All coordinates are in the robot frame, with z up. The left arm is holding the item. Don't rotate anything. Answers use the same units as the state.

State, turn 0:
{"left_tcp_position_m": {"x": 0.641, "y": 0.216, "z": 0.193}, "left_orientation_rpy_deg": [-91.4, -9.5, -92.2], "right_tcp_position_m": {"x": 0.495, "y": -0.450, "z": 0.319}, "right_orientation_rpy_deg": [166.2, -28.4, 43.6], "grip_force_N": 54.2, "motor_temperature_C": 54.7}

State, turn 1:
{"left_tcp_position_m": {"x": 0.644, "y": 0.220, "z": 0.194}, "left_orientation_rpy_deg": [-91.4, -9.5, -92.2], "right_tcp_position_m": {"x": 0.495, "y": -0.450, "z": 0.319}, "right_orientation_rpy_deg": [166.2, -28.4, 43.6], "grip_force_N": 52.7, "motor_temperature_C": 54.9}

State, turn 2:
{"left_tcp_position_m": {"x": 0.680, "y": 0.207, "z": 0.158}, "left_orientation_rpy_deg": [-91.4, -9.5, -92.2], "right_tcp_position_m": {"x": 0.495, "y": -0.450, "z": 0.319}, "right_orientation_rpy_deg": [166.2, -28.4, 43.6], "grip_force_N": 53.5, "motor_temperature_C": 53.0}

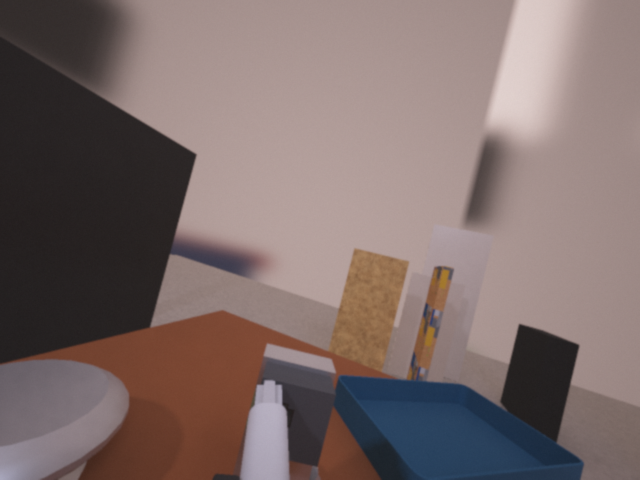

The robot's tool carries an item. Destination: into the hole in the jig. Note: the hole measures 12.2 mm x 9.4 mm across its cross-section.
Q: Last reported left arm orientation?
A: [-91.4, -9.5, -92.2]
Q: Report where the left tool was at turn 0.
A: {"x": 0.641, "y": 0.216, "z": 0.193}
